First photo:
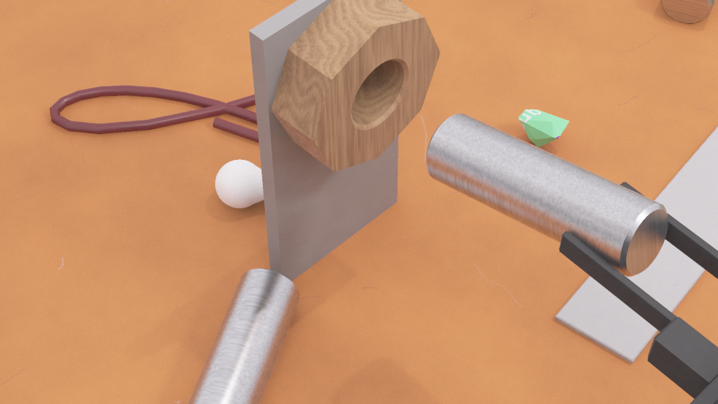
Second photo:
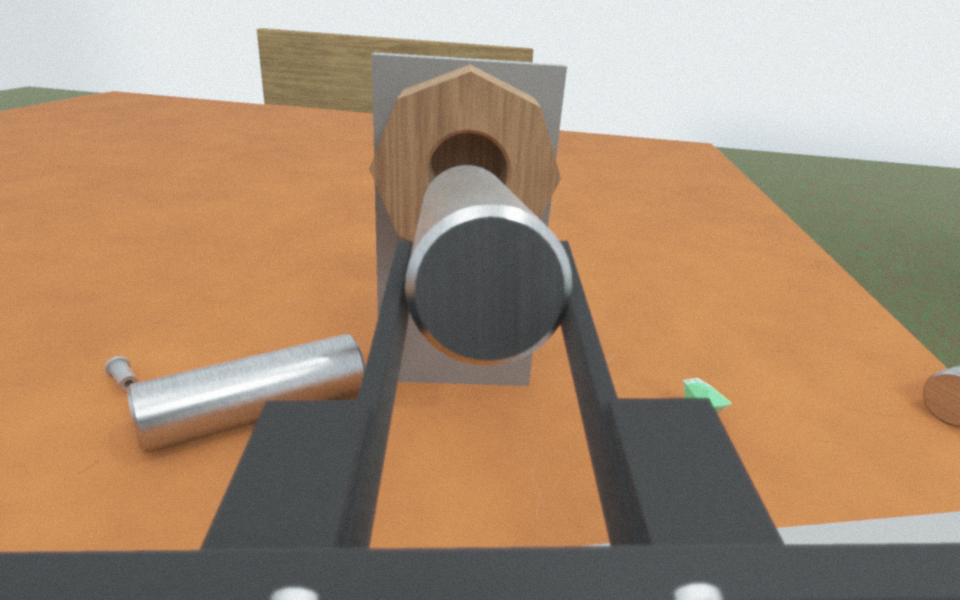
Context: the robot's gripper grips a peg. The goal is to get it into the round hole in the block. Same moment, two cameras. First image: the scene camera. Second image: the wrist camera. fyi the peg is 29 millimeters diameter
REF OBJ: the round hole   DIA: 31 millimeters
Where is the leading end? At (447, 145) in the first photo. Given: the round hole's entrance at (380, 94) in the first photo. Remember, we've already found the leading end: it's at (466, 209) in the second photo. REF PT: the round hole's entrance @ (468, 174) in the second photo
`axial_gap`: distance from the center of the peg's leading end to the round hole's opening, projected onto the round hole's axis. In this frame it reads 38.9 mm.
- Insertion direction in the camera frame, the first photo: [-0.70, -0.53, 0.48]
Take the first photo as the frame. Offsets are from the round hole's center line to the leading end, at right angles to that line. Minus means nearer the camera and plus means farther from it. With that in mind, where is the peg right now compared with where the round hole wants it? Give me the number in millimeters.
+0.6 mm
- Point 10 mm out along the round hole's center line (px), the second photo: (468, 181)
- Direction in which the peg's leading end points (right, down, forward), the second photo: [-0.06, -0.29, 0.95]
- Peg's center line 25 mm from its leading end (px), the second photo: (470, 222)
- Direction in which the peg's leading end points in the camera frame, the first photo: [-0.71, -0.38, 0.59]
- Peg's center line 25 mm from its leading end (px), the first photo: (495, 168)
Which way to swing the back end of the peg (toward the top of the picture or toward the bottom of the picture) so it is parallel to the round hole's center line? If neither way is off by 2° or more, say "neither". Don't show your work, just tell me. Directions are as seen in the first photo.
Down
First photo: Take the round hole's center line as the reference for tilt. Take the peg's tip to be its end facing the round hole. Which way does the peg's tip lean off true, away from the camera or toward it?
Away
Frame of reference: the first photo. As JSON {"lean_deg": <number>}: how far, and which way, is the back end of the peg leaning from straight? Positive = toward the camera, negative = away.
{"lean_deg": 7}
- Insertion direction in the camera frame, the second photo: [-0.03, -0.46, 0.89]
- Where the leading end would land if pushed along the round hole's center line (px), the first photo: (378, 98)
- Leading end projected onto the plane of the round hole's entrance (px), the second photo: (465, 177)
